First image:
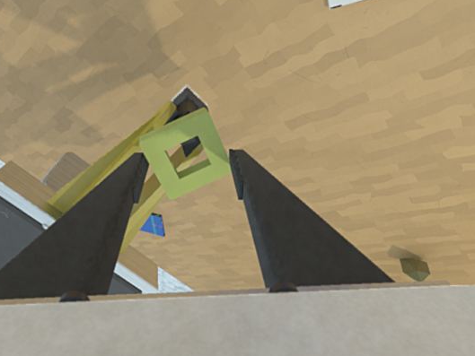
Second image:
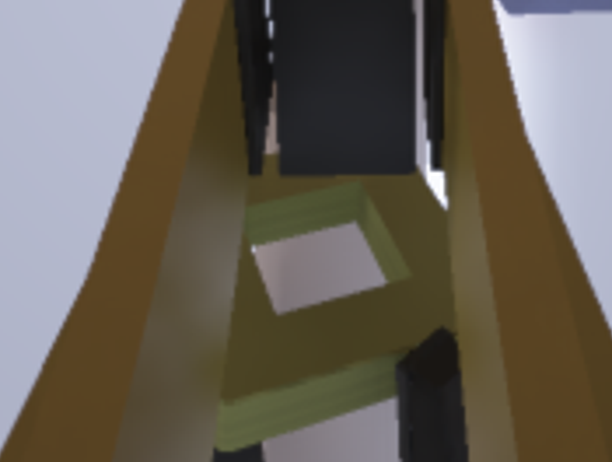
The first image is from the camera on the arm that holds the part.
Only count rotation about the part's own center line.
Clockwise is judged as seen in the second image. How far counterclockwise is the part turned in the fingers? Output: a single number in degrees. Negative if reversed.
-21.3
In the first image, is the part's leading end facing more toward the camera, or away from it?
Away
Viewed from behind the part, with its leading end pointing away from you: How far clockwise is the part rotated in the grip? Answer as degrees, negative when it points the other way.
-21.3
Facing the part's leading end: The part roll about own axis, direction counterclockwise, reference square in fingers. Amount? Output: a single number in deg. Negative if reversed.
-21.3
